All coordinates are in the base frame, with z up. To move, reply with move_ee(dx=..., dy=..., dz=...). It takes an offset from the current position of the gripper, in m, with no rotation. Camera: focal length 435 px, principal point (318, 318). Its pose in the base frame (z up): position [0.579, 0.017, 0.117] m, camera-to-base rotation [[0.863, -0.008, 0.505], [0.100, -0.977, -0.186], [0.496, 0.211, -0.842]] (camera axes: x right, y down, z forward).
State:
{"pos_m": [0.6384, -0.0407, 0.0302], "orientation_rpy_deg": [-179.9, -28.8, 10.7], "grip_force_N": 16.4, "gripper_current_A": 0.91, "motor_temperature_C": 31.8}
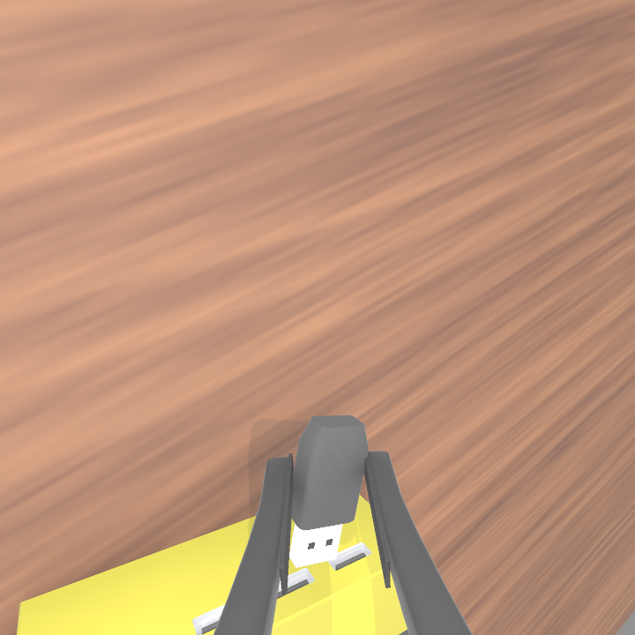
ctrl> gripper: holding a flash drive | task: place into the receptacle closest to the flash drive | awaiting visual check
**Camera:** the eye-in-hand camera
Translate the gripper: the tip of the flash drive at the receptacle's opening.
move_ee(dx=-0.0044, dy=-0.0086, dz=-0.0029)
